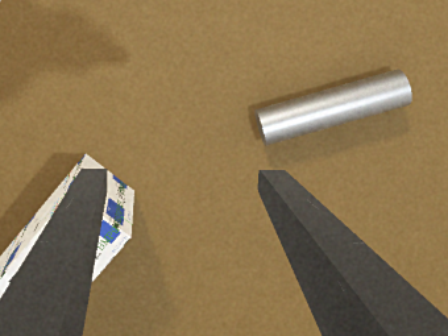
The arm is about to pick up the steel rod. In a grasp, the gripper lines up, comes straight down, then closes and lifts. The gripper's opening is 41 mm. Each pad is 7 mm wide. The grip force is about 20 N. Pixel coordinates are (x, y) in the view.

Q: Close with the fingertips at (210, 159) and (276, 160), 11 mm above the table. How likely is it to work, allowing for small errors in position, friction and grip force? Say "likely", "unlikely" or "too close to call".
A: unlikely
